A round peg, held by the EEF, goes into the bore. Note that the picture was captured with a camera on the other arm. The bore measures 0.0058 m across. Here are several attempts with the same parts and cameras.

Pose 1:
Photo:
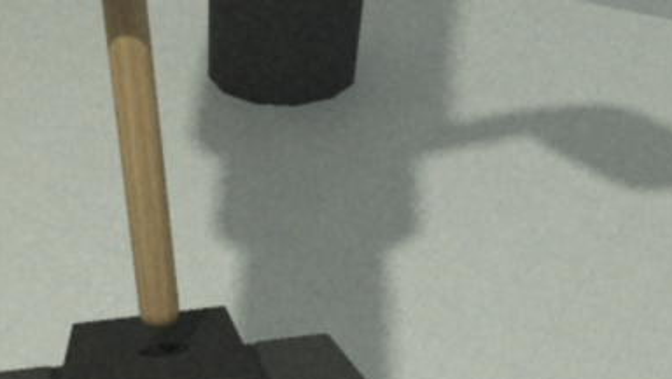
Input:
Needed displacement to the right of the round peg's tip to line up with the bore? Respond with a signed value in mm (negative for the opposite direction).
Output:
0.0
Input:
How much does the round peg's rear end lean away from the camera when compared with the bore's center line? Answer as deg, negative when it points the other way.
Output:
0
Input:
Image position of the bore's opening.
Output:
(163,350)

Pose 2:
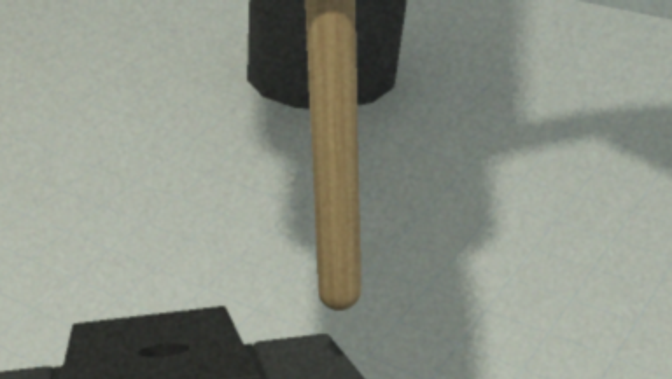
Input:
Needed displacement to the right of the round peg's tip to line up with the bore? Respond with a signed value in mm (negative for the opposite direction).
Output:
-19.6
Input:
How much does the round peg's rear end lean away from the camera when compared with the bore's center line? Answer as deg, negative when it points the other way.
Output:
-5
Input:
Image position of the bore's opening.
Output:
(163,350)

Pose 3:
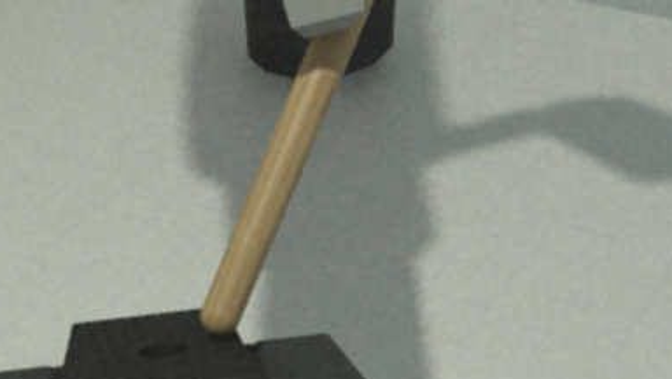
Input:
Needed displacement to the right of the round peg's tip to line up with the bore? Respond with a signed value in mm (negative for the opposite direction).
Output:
-5.7
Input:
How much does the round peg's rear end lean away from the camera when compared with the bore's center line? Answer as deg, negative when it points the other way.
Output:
12
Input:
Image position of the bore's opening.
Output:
(163,350)

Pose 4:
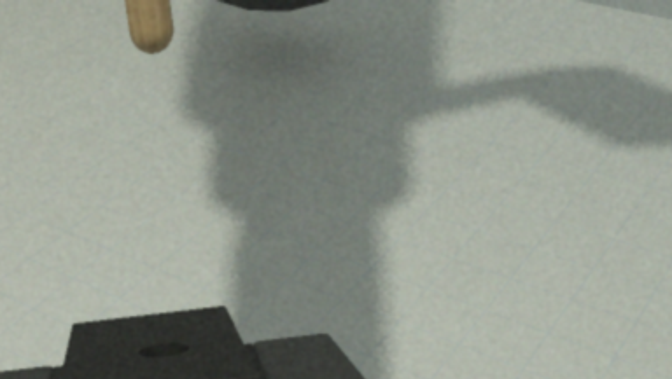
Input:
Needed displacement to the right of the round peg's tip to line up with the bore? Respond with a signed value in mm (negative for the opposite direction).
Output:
-2.5
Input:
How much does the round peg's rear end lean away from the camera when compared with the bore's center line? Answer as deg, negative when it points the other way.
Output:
-3
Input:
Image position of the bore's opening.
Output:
(163,350)

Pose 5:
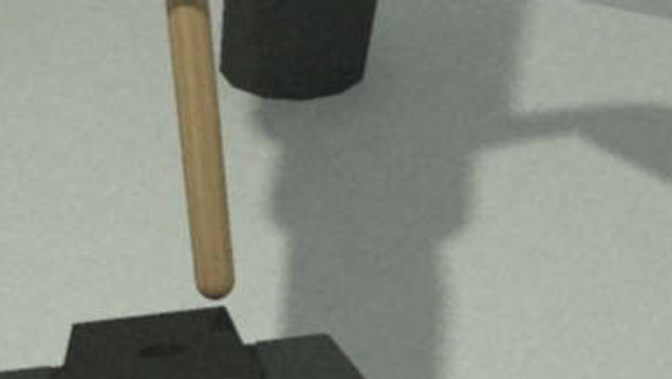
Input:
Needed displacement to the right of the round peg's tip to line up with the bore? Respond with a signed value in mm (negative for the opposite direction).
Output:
-6.6
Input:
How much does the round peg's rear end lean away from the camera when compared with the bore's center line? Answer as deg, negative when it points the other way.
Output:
2
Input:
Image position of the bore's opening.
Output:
(163,350)
